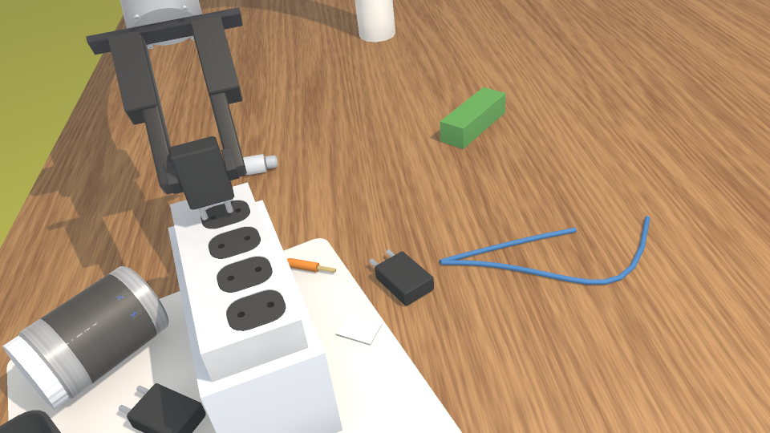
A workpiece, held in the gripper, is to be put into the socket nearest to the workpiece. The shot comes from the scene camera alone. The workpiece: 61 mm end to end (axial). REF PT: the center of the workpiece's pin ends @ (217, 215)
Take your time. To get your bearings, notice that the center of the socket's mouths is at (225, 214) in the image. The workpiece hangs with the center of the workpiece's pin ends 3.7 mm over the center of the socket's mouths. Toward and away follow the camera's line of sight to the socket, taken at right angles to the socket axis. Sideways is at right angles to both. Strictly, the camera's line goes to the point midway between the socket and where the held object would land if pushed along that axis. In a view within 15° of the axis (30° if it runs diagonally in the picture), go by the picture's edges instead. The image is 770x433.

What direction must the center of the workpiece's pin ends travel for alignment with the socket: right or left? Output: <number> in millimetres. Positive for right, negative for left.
5
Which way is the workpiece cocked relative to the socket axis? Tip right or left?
right
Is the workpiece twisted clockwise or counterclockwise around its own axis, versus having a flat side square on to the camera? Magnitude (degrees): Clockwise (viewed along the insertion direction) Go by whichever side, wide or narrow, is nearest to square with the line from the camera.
6° clockwise
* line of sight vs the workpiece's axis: 55°
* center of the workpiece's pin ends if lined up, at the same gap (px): (224, 210)
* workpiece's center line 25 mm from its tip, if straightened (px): (209, 188)
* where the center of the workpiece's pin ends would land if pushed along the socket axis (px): (219, 218)
